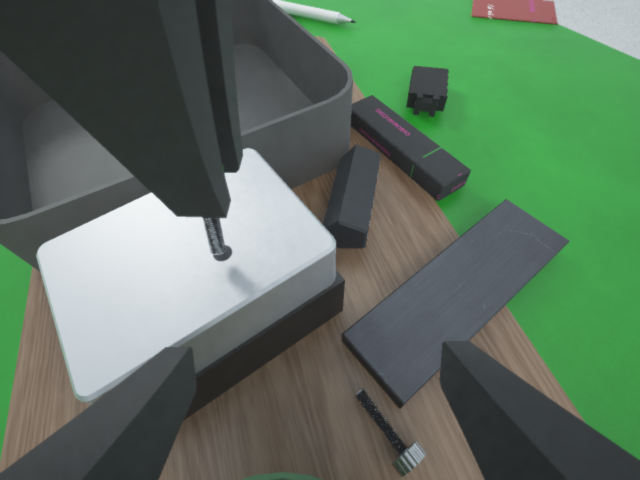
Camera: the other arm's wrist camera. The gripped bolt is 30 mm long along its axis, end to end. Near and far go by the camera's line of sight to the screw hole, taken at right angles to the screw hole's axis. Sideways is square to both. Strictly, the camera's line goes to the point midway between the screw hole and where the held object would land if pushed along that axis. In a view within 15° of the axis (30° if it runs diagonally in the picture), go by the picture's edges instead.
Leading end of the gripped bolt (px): (218, 250)
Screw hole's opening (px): (222, 253)
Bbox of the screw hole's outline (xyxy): [212, 244, 232, 261]
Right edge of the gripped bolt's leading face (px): (225, 248)
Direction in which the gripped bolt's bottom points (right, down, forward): [-0.01, 0.80, 0.60]
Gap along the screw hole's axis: 0.005 m
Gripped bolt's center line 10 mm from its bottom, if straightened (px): (208, 232)
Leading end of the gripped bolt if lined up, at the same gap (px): (218, 245)
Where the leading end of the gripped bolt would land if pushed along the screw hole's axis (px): (222, 258)

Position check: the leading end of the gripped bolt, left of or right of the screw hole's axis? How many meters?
0.001 m left

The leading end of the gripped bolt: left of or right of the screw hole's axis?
Left

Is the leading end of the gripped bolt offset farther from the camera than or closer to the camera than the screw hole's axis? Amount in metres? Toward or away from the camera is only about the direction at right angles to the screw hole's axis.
0.002 m closer

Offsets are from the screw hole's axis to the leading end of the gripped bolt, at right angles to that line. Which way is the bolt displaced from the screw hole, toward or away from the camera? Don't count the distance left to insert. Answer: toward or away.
toward

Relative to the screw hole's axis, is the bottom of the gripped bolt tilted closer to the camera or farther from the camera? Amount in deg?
15.1 deg closer

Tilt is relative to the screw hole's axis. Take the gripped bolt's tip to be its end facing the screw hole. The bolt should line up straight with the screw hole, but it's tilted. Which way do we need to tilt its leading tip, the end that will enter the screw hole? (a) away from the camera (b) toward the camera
a

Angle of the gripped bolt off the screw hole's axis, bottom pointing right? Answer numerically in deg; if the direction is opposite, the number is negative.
-11.3

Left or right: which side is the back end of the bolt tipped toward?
Right
